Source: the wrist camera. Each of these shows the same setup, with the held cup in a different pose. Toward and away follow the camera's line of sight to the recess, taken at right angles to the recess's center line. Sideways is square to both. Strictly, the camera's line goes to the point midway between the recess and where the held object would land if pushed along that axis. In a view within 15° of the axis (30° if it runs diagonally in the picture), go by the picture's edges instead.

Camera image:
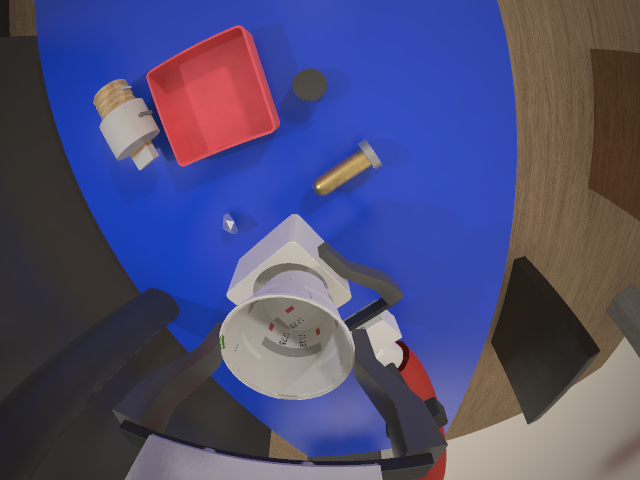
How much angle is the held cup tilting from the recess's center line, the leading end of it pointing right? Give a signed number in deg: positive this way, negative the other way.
5
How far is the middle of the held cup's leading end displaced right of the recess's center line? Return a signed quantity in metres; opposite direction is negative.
0.0050
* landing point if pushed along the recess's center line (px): [296, 294]

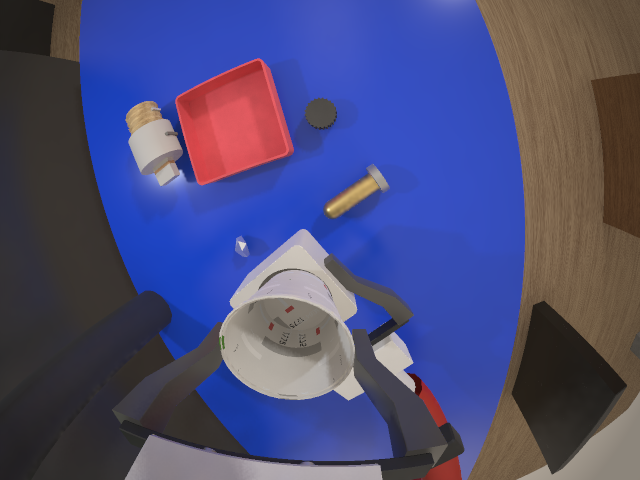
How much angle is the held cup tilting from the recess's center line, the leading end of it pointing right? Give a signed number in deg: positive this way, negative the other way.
0
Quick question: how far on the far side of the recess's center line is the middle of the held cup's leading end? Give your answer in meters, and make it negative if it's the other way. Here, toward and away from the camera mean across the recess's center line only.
-0.0030
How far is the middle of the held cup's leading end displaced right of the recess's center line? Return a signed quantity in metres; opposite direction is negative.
0.0014
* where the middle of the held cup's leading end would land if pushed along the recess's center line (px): [296, 301]

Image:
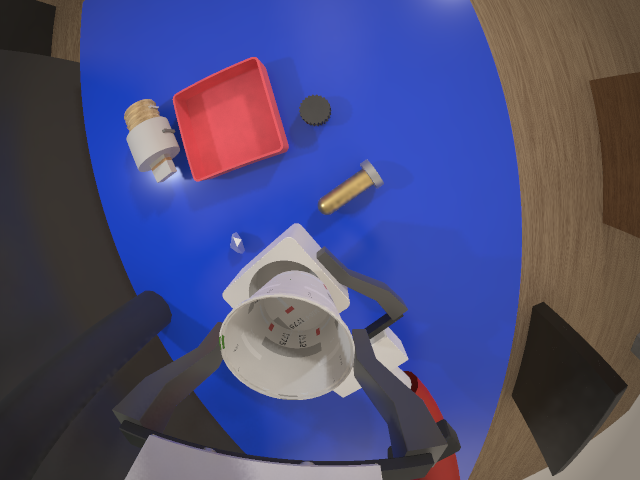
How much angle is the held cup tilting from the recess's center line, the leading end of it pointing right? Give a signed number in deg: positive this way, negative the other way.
0
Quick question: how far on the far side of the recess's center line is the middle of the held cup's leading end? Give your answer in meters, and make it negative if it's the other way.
0.0013
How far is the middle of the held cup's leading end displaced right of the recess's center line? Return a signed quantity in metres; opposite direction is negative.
0.0088
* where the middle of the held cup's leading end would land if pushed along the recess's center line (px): [296, 301]

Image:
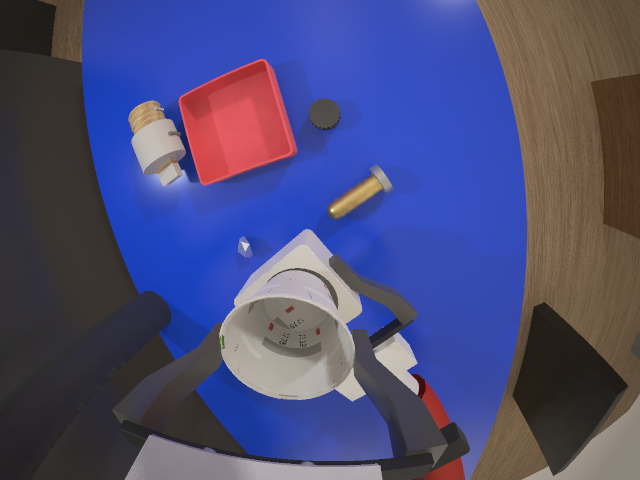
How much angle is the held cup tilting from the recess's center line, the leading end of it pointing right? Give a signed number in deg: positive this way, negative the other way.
0
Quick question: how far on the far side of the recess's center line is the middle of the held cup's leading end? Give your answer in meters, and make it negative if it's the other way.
-0.0014
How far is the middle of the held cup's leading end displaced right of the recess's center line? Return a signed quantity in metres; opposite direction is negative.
-0.0022
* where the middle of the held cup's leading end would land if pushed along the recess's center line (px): [296, 302]

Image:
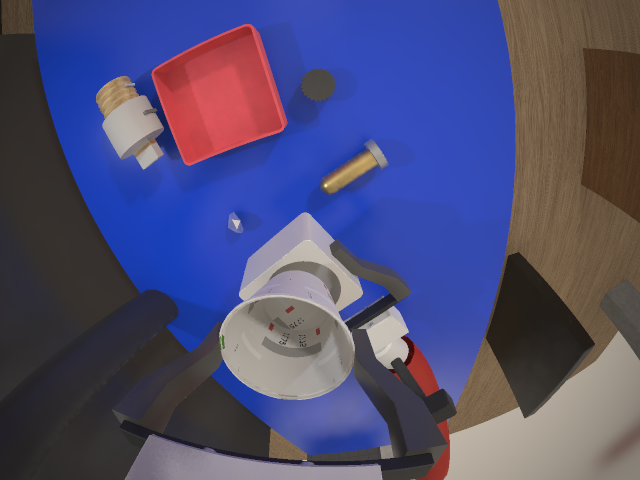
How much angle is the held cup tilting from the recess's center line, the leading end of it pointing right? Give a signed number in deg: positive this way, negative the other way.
6
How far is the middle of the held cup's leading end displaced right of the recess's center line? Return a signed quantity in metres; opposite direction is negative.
-0.0059
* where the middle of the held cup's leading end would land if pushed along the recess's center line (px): [296, 292]

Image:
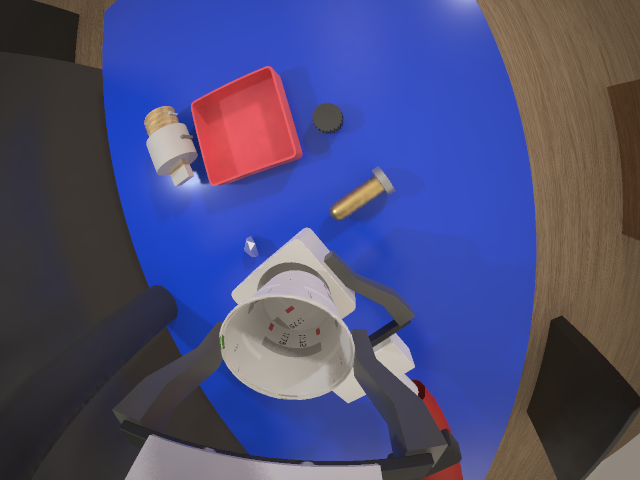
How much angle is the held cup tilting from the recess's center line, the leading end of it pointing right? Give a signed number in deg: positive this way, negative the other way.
-5
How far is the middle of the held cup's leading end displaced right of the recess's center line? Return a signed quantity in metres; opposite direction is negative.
0.0037
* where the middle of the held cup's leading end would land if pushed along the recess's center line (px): [297, 299]

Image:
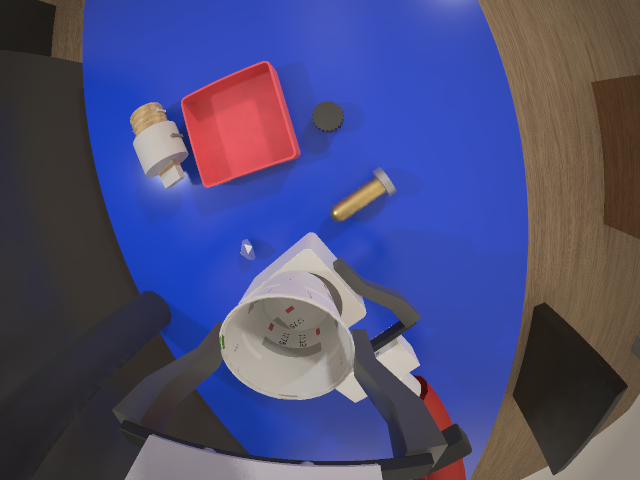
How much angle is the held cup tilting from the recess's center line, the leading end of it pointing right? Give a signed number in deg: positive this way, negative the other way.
0
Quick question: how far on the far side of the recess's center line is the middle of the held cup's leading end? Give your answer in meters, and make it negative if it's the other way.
-0.0037
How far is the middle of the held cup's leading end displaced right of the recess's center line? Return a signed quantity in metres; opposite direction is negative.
-0.0061
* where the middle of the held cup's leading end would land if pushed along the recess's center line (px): [296, 302]

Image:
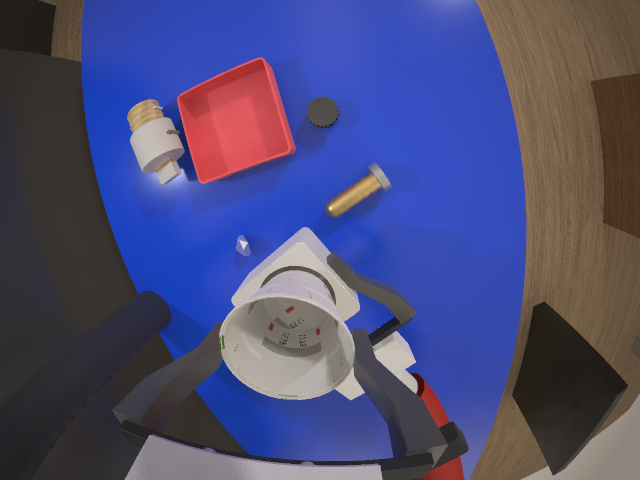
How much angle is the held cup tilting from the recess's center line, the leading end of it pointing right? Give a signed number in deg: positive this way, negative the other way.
0
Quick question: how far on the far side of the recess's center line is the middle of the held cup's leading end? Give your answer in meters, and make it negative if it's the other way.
0.0000
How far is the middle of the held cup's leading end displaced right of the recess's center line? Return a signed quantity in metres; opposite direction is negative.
0.0000
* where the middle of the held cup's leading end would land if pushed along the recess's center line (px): [296, 302]
